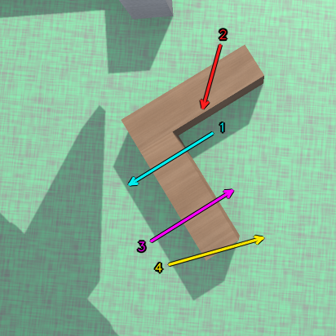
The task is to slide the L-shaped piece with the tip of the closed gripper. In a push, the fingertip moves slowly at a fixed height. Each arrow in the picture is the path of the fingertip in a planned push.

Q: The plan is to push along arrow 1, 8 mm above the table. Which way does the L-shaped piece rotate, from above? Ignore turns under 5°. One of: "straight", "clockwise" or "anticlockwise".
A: straight
